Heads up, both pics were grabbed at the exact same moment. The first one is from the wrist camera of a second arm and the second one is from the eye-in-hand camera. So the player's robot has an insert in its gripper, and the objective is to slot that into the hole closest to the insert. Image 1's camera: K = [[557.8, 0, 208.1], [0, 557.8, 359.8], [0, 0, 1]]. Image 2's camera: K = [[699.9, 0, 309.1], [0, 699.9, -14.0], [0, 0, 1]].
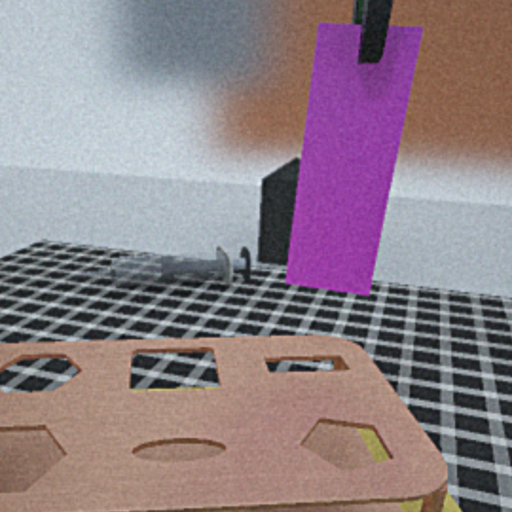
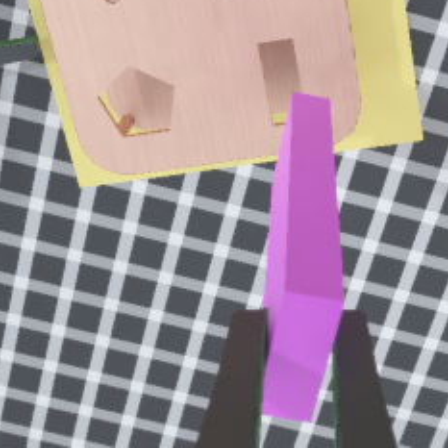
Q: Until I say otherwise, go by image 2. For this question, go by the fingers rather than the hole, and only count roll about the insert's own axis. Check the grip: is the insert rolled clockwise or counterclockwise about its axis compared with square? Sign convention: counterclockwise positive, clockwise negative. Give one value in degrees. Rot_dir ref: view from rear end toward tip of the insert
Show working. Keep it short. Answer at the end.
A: Across its tip, its midline runs from [282, 135] to [319, 142]
Square in the fingers, that would run from [282, 139] to [319, 139]
So it's rolled about 12° clockwise
Answer: -12
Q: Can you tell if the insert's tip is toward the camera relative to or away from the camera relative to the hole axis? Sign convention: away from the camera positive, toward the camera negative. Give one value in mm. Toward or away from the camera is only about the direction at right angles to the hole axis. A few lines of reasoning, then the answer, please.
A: Image 2: tip at [301, 139], hole at [282, 83]
Image 1: tip at [327, 284], hole at [306, 363]
Let g be the gap along the axis, d the offset away from image 2's camera, and s the offset to the right in image 2
s ≈ 7.1 mm
In image 2 it looks 14.5 mm out along the axis: 0.39 g + 0.92 d - 0.04 s = 14.5
In image 1 it looks 27.2 mm out along the axis: 0.89 g + 0.01 d + 0.46 s = 27.2
Solving: g = 26.8 mm, d = 4.7 mm
Answer: 4.7
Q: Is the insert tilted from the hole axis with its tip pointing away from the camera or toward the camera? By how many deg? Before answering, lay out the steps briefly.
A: If it were straight, the insert would be seen about 27° from end-on
It's seen about 30° from end-on
Its rear end leans 30 - 27 = 3° away from the camera, so its tip points toward the camera
Answer: toward, 3°
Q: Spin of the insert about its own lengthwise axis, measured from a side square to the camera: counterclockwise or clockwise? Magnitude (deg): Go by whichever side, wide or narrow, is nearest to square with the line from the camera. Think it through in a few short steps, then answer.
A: Across its tip, its midline runs from [282, 135] to [319, 142]
Square to the camera, that would run from [282, 138] to [319, 139]
So it's rolled about 11° clockwise
Answer: clockwise, 11°
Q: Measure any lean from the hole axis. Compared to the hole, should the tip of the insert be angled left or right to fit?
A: Right.
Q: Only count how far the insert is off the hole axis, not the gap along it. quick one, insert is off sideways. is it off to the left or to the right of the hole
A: to the right
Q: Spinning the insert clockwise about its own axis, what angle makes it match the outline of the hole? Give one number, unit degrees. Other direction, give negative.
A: -21
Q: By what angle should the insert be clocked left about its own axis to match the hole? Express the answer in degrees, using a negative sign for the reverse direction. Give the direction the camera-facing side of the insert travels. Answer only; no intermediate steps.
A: 21
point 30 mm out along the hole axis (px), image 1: [314, 282]
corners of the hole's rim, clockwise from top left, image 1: [263, 357], [340, 355], [350, 370], [269, 372]
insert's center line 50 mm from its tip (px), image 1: [354, 123]
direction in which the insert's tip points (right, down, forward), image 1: [-0.06, 0.89, 0.45]
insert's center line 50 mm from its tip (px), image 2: [299, 262]
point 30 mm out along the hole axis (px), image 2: [276, 126]
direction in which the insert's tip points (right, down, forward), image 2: [-0.01, -0.31, 0.95]
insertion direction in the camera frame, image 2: [0.02, -0.26, 0.97]
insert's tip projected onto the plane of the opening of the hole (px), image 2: [303, 98]
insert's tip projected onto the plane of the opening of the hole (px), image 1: [319, 355]
